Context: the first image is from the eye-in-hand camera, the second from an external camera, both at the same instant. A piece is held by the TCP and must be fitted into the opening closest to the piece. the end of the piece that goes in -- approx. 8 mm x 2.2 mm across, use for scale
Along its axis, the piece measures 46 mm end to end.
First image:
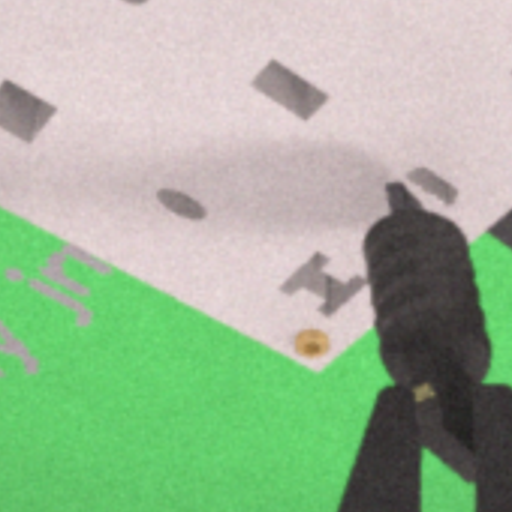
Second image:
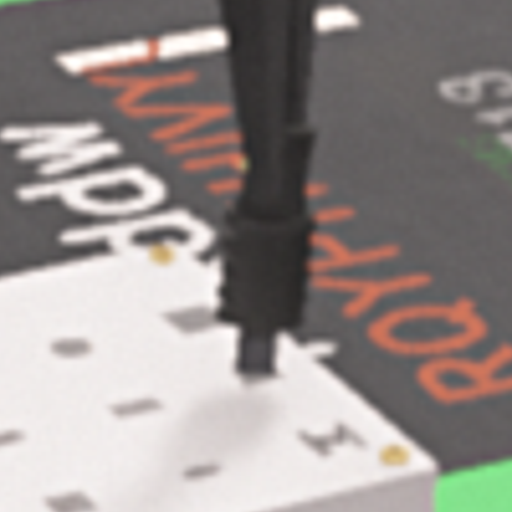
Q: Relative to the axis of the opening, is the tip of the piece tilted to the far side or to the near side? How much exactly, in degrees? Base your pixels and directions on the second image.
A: 4 deg to the near side
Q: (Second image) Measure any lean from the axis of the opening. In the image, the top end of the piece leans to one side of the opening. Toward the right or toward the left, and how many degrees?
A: Toward the right, 4°
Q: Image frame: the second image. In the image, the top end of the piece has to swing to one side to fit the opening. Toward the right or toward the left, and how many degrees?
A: Toward the left, 4°
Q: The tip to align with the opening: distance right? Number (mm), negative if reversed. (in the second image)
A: +1.7
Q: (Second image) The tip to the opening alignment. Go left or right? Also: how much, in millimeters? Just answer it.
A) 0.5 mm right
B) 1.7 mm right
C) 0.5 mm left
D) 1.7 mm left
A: B
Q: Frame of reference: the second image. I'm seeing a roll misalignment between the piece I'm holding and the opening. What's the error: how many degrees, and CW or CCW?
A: 17° CW
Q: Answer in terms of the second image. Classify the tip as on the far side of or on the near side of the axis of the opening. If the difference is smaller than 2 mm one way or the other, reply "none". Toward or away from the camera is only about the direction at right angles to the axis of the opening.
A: near side
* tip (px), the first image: [405, 196]
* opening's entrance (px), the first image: [434, 185]
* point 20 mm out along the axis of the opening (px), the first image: [441, 281]
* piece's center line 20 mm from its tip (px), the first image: [425, 298]
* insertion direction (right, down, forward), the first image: [-0.05, -0.75, 0.66]
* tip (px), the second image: [252, 374]
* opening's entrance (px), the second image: [261, 377]
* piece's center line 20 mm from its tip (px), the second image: [264, 270]
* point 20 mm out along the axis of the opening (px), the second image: [265, 277]
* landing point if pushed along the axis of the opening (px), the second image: [252, 387]
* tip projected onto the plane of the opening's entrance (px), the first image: [405, 184]
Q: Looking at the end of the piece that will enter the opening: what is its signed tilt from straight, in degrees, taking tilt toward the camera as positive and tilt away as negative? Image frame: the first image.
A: 3°
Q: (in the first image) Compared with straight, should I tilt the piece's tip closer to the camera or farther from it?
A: Farther from the camera.
